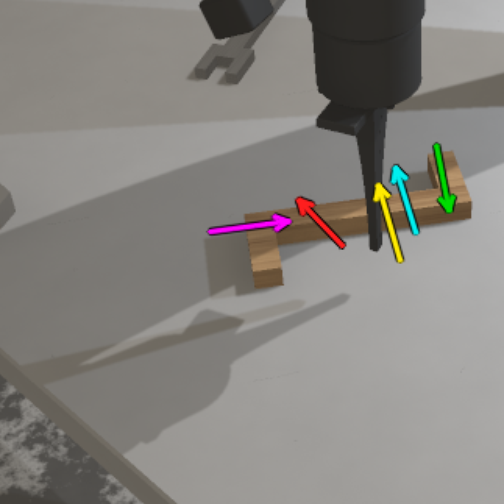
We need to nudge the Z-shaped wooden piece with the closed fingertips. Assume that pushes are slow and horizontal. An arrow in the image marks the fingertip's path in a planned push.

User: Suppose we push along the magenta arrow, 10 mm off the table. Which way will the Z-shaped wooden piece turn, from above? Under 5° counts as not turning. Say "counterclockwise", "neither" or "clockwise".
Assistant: neither
